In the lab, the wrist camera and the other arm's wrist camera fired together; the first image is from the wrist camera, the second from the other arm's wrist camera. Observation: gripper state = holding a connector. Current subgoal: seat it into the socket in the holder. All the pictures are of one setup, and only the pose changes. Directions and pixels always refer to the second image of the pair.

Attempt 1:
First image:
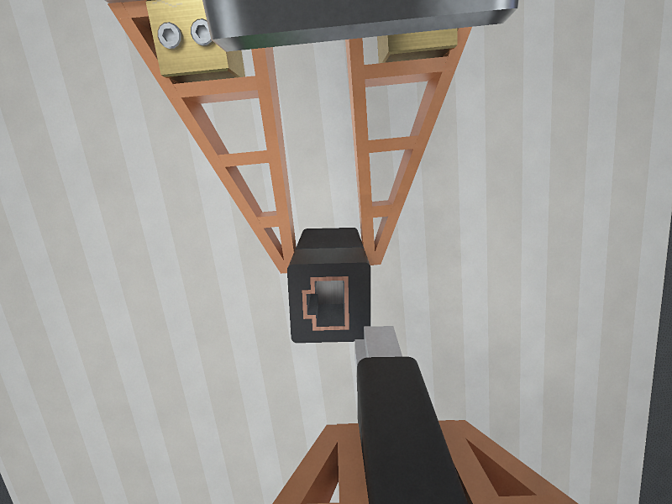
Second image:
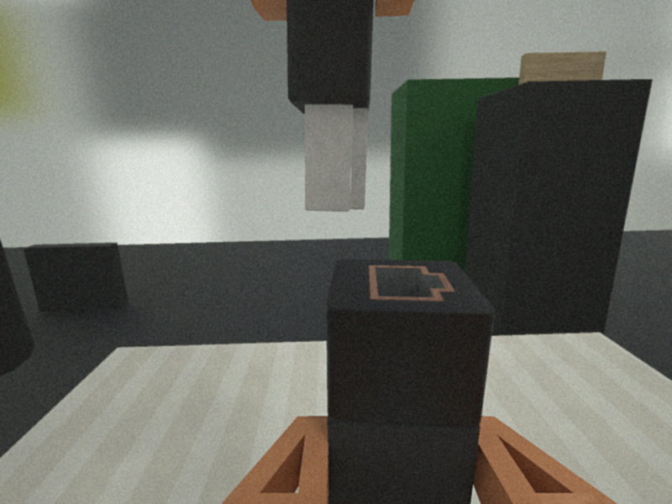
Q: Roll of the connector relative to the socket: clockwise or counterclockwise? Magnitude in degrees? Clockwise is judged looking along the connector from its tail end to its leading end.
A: 0°

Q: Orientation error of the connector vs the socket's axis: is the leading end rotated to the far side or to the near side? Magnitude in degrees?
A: 2° to the near side
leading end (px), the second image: (330, 207)
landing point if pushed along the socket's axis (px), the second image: (331, 264)

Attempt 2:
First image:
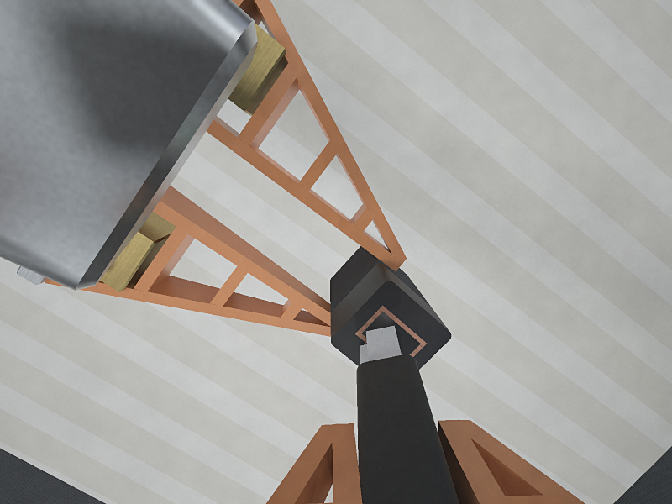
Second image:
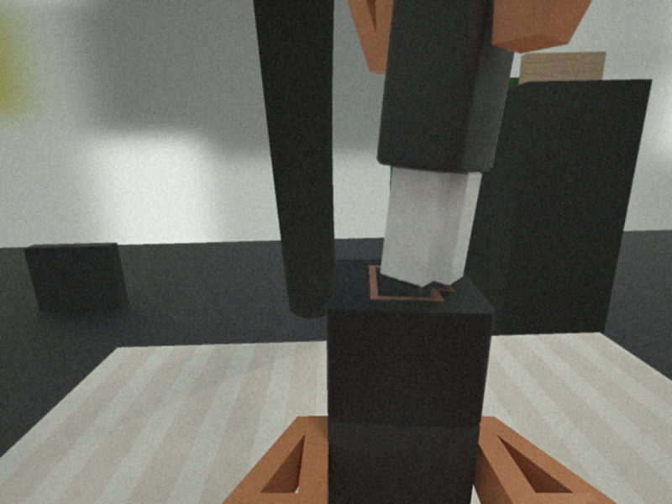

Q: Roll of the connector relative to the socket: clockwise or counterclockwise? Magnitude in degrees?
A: 34° clockwise

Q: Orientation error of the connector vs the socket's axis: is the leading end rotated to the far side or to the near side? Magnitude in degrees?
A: 0°
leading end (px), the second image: (419, 271)
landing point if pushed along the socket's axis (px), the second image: (419, 280)

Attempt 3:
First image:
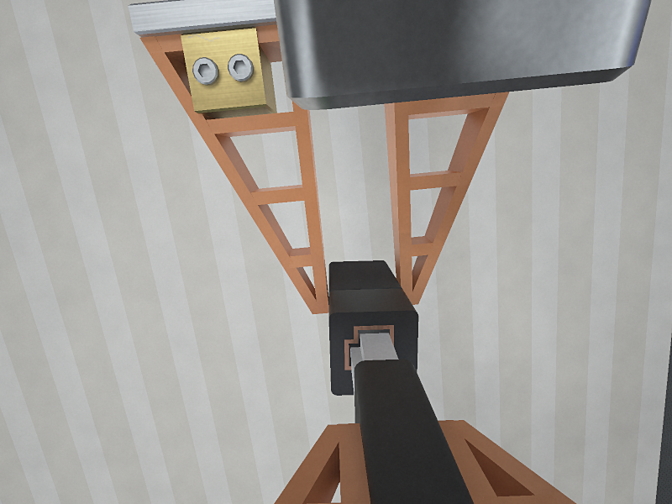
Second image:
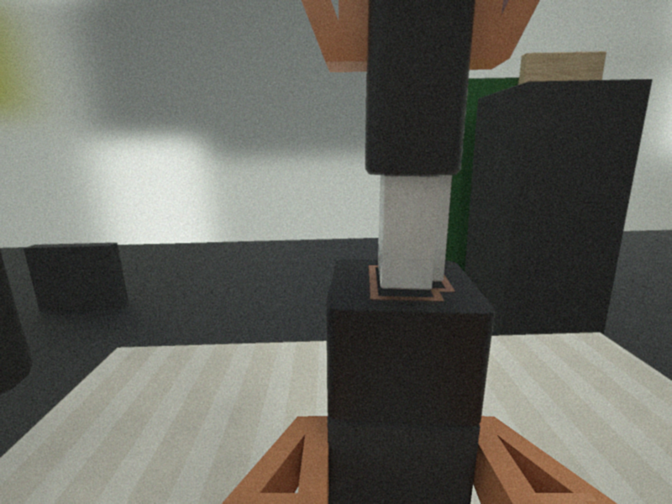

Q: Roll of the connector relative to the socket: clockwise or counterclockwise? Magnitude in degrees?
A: 0°

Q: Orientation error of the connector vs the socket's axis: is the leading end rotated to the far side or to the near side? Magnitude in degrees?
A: 0°
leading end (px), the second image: (401, 275)
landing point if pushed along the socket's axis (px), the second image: (401, 281)

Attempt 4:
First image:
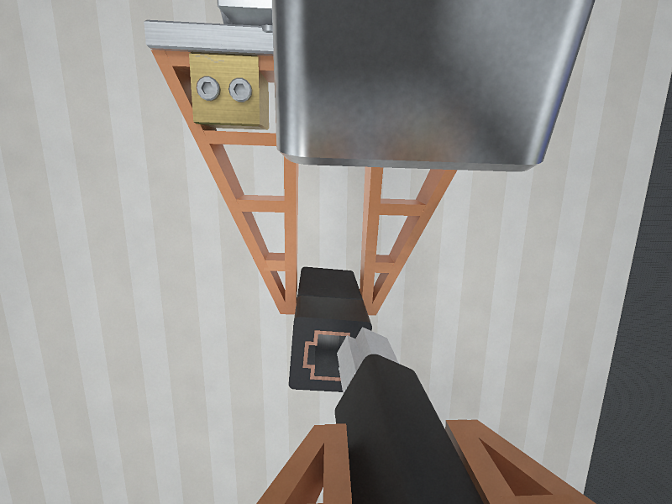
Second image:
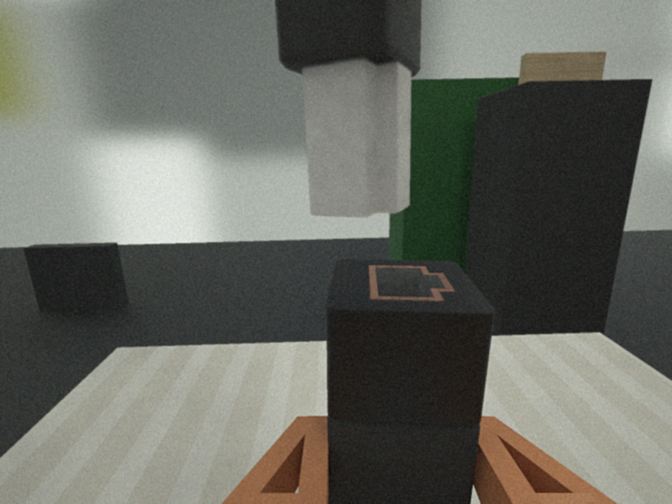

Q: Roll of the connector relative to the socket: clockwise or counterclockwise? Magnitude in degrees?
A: 22° clockwise

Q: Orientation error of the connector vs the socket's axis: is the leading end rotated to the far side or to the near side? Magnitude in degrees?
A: 1° to the near side
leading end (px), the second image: (358, 209)
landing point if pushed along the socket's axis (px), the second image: (357, 301)
